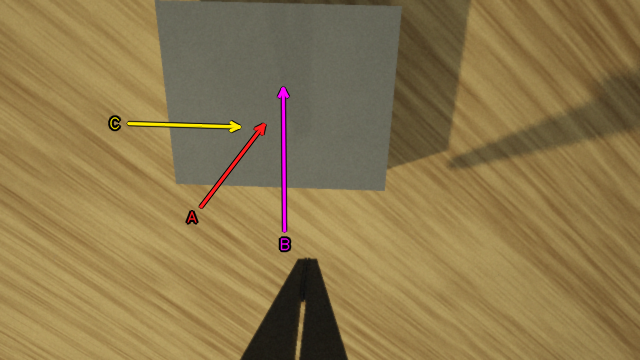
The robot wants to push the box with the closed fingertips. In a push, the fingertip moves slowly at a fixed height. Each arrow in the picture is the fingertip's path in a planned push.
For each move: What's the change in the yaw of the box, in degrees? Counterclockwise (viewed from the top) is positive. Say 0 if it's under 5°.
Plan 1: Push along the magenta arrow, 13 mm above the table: 0
